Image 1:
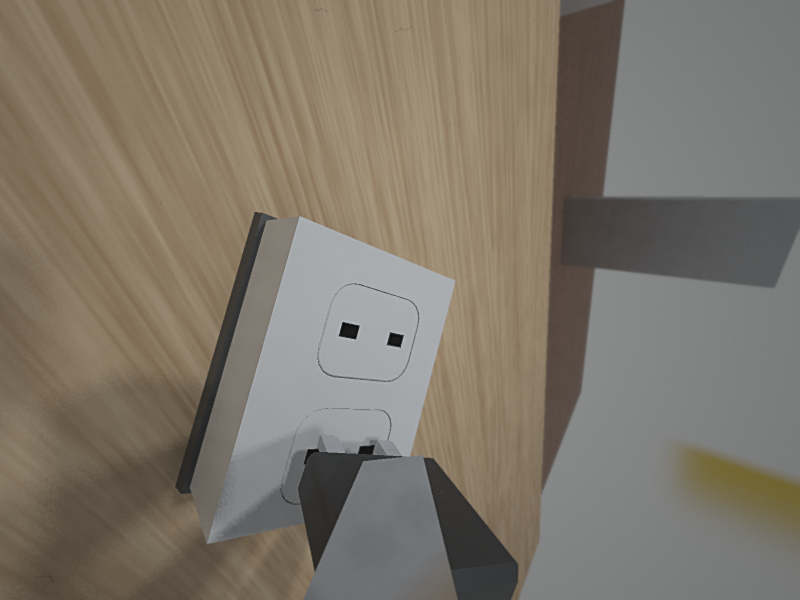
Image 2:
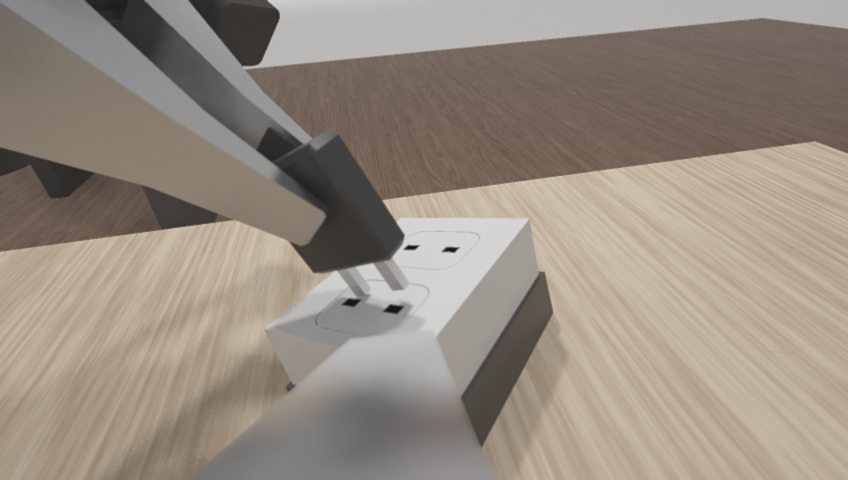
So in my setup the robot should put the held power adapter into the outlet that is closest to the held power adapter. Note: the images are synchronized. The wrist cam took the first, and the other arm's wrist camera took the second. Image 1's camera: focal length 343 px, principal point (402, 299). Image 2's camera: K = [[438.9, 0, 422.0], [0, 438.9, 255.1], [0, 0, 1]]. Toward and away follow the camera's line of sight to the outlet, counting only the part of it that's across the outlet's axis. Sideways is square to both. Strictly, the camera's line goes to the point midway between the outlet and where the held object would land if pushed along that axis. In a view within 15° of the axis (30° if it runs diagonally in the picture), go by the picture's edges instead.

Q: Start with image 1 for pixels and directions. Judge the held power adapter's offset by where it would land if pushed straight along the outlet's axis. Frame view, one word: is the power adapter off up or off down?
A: up
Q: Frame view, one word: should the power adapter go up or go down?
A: down
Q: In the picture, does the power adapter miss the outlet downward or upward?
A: It misses upward in the picture.
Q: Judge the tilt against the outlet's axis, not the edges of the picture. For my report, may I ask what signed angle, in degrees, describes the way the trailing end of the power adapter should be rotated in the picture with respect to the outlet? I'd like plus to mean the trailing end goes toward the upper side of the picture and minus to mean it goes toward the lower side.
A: +14°
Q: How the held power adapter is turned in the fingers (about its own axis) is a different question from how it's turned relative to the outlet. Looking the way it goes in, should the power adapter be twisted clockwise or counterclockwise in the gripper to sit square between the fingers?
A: It should be twisted counterclockwise in the gripper.
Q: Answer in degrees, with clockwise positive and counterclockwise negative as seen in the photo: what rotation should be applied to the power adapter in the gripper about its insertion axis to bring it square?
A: -28°
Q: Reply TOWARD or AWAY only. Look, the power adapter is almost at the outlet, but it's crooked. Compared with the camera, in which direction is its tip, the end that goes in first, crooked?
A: AWAY
